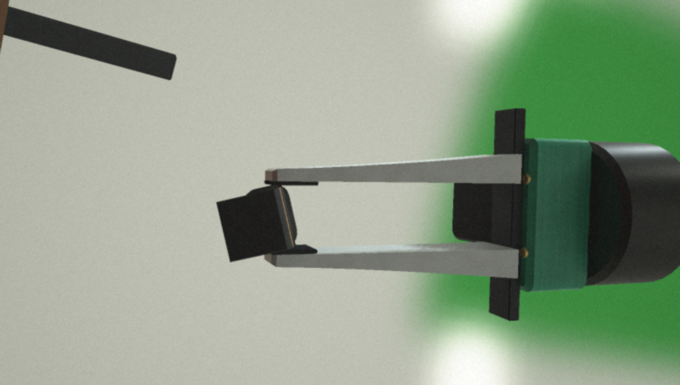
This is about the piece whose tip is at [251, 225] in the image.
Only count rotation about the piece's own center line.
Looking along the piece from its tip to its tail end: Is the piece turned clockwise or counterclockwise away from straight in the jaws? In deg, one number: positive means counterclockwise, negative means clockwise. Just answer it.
13.9
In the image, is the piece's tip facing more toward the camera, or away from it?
toward
